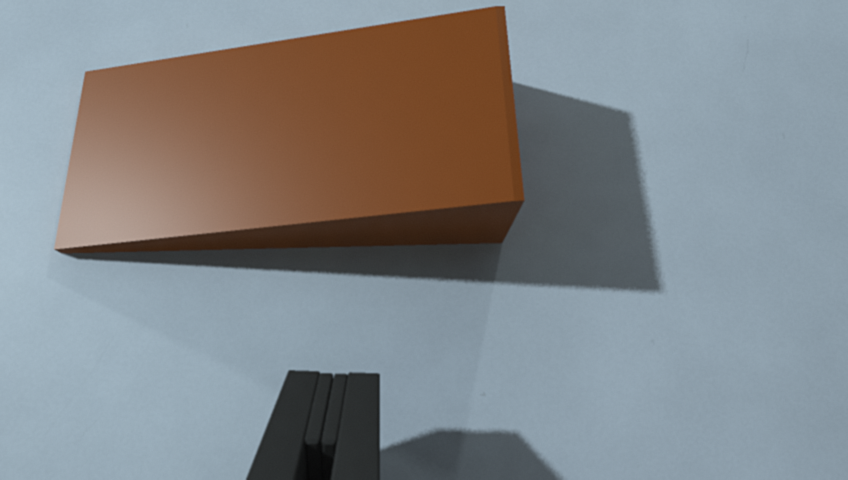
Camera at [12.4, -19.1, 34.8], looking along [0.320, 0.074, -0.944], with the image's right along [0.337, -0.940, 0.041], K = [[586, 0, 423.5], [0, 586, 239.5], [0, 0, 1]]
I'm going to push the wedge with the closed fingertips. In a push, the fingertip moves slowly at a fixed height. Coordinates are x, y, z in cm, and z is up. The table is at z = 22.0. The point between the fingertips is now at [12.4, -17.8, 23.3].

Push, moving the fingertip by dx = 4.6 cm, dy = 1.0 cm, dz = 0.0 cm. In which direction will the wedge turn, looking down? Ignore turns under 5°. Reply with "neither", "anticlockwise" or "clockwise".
anticlockwise

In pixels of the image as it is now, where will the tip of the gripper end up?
[374, 191]

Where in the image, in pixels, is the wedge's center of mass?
[341, 139]

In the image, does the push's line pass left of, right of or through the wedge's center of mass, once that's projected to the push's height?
Right of it
